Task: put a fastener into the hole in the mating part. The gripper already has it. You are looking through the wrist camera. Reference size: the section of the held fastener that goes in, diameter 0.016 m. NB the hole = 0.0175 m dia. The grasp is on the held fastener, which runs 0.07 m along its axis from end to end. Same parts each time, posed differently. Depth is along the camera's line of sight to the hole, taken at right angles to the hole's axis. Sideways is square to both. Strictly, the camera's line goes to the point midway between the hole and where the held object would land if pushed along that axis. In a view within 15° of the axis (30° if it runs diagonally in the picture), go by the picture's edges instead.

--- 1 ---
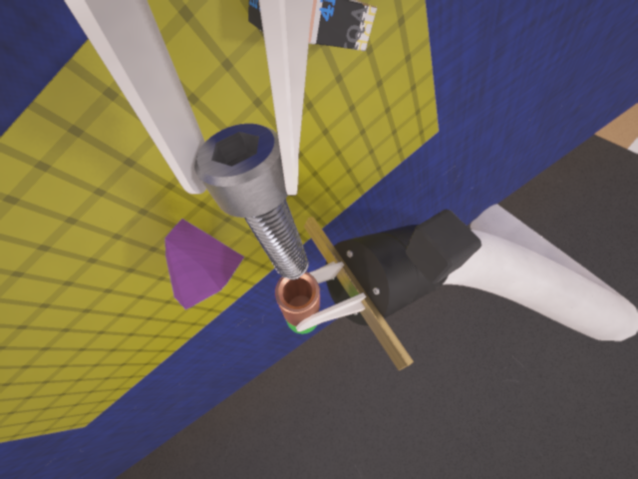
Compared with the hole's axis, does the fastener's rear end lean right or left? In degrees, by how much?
7 degrees left
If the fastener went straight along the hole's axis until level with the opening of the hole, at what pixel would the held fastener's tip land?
[296, 284]
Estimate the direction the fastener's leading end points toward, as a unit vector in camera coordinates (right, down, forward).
[0.14, 0.53, 0.83]
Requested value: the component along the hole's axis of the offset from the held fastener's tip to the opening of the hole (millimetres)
28.2

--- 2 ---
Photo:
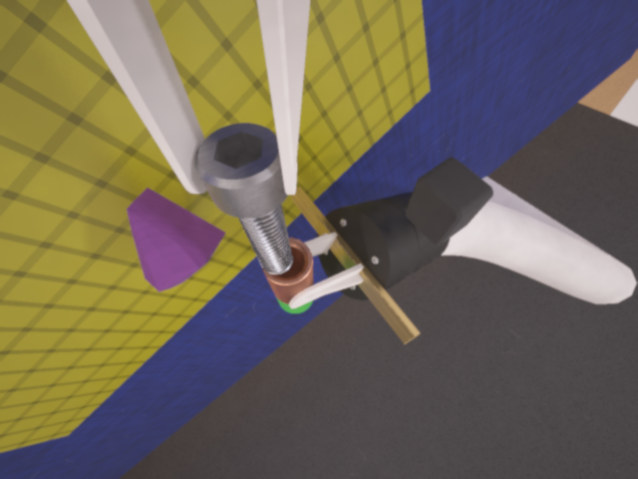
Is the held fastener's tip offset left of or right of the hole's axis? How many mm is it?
4.8 mm left
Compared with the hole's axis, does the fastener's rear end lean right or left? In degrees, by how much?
0 degrees
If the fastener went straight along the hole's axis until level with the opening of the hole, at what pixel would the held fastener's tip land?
[277, 261]
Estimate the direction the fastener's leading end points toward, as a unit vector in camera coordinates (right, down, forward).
[0.01, 0.49, 0.87]
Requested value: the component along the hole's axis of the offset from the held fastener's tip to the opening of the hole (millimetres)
1.0

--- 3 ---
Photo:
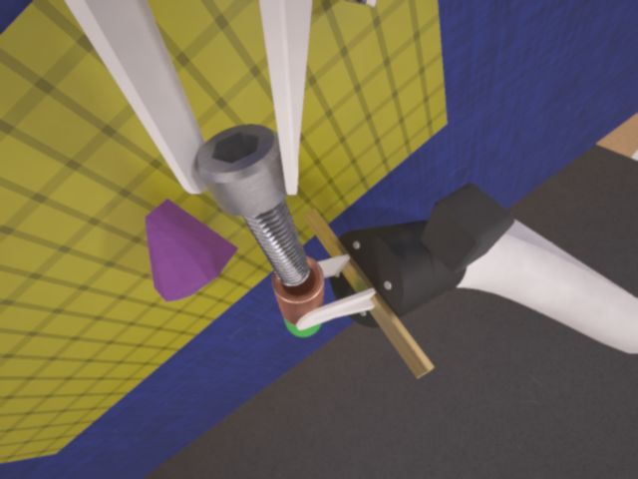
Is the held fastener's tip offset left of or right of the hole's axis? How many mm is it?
1.4 mm left
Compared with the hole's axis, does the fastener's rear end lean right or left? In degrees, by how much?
8 degrees left
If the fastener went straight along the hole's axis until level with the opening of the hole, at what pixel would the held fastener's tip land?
[294, 274]
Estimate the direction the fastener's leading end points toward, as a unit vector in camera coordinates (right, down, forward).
[0.15, 0.58, 0.80]
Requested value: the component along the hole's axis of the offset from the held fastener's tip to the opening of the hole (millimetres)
3.3

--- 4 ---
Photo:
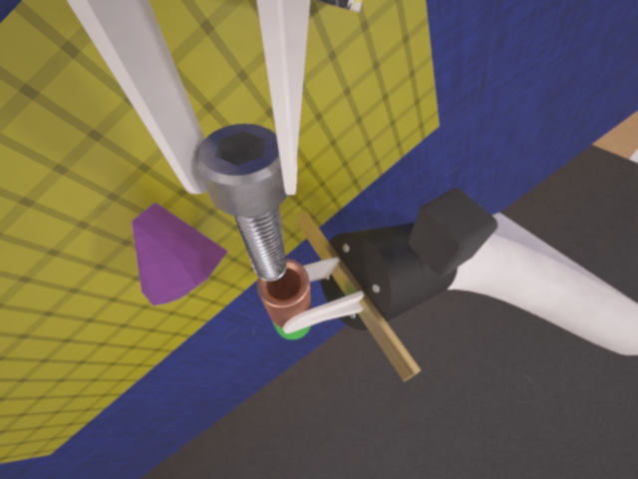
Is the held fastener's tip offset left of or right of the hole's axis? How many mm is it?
3.7 mm left
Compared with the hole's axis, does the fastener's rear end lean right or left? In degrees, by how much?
2 degrees right
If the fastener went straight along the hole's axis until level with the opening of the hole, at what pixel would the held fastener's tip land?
[272, 270]
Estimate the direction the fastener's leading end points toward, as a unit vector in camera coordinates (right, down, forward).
[-0.03, 0.55, 0.84]
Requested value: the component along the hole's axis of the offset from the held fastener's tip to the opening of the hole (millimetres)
4.3

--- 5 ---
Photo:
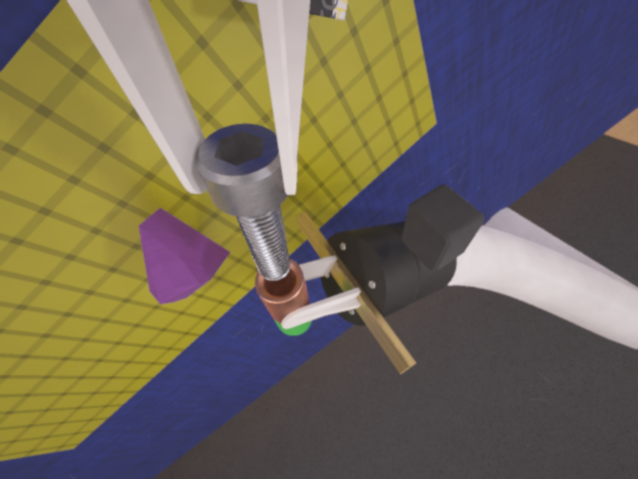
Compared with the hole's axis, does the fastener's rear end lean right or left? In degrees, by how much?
2 degrees right
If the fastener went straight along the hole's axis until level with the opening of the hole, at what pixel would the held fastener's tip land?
[278, 275]
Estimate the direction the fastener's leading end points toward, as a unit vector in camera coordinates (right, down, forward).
[0.00, 0.54, 0.84]
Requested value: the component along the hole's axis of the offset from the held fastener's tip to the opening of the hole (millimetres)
10.4

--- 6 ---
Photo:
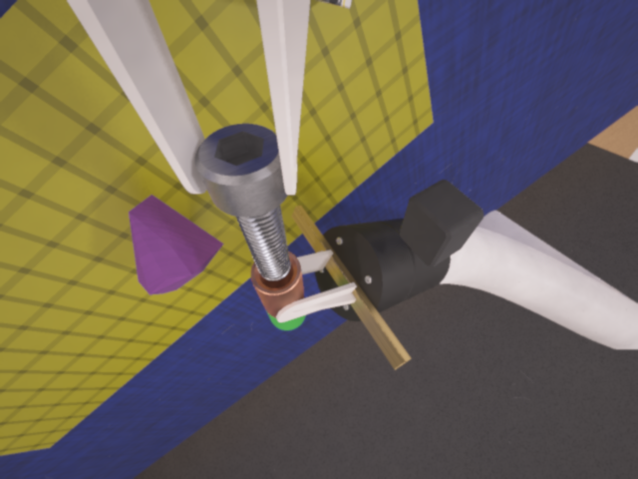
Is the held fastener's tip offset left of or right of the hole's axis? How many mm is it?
0.0 mm
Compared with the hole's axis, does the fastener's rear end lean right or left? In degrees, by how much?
0 degrees
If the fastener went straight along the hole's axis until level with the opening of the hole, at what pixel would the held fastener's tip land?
[275, 270]
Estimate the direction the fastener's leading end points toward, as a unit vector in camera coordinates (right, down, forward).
[0.00, 0.54, 0.84]
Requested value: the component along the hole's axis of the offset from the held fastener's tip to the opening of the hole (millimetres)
4.6

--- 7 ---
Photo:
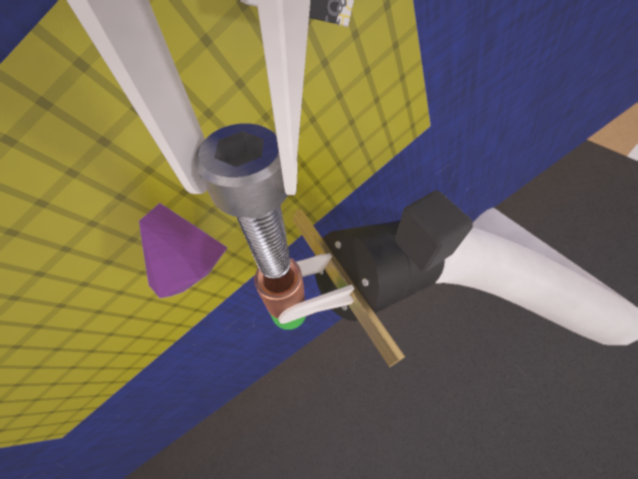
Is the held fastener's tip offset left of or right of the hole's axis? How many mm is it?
0.2 mm right
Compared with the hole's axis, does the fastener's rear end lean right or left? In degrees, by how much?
0 degrees
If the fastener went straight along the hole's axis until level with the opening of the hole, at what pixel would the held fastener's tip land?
[278, 276]
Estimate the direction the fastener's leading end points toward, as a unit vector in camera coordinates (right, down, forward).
[0.00, 0.52, 0.85]
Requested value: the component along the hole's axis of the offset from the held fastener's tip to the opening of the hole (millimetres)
14.7

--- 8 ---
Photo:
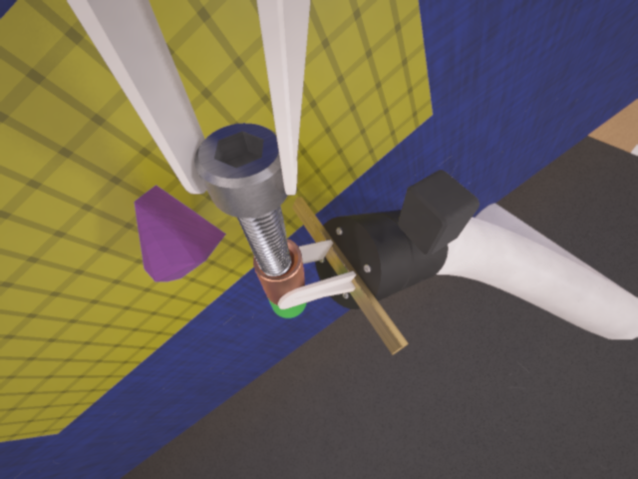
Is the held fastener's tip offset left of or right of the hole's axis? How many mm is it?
1.7 mm left
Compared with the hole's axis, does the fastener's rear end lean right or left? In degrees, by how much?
0 degrees
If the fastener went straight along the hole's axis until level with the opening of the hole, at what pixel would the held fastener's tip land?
[276, 266]
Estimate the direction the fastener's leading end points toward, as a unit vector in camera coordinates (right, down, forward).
[0.00, 0.51, 0.86]
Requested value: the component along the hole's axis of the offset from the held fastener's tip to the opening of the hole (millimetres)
5.5
